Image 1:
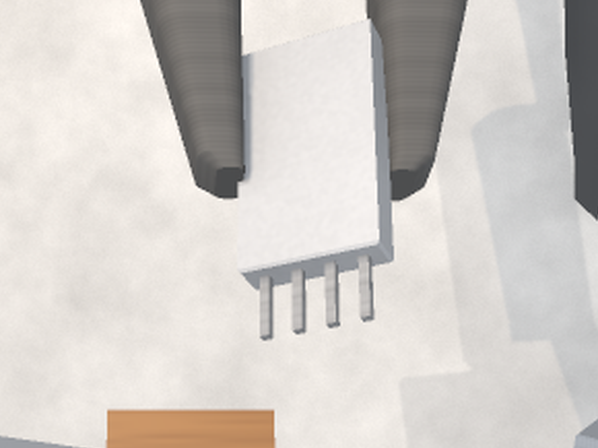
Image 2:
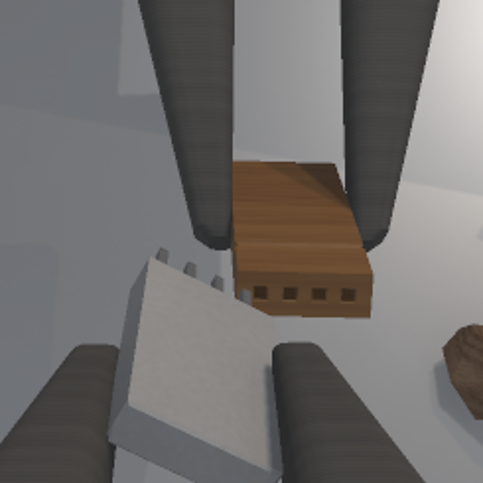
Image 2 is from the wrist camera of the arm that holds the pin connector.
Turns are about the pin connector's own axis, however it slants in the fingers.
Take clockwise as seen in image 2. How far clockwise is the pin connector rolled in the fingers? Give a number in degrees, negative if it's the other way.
28.3
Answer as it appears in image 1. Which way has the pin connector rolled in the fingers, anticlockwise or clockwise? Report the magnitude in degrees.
Anticlockwise, 28.3 degrees
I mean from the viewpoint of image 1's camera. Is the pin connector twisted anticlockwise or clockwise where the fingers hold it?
Anticlockwise
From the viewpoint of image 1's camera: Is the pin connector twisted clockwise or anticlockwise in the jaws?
Anticlockwise
